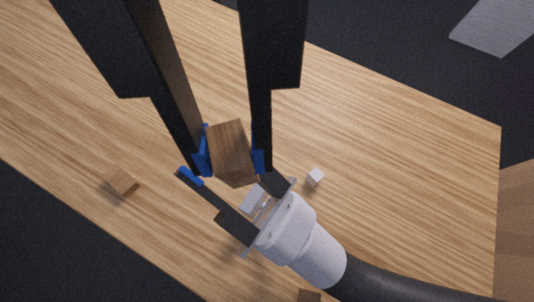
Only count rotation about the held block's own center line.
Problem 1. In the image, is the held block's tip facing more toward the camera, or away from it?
Away
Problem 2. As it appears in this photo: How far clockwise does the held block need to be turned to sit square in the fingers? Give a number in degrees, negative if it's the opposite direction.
12
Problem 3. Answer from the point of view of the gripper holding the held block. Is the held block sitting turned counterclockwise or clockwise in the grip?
Counterclockwise
